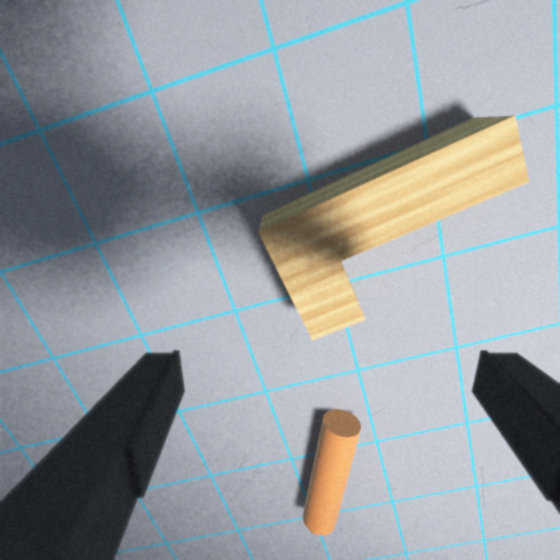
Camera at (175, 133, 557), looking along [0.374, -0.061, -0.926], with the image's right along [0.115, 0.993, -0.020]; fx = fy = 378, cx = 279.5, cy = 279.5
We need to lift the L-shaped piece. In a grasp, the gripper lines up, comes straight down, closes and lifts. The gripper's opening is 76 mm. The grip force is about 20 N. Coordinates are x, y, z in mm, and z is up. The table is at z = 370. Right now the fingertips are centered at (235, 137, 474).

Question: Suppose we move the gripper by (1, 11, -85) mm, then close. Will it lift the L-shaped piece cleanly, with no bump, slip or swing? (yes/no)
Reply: yes

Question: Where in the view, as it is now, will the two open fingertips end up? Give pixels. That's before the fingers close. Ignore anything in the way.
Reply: (253, 261) and (416, 260)

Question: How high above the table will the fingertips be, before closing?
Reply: 19 mm

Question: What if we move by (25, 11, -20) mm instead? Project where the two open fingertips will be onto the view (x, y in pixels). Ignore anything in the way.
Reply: (244, 395) and (474, 395)

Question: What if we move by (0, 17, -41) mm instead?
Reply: (257, 298) and (471, 297)

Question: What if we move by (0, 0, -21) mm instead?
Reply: (200, 329) and (443, 329)
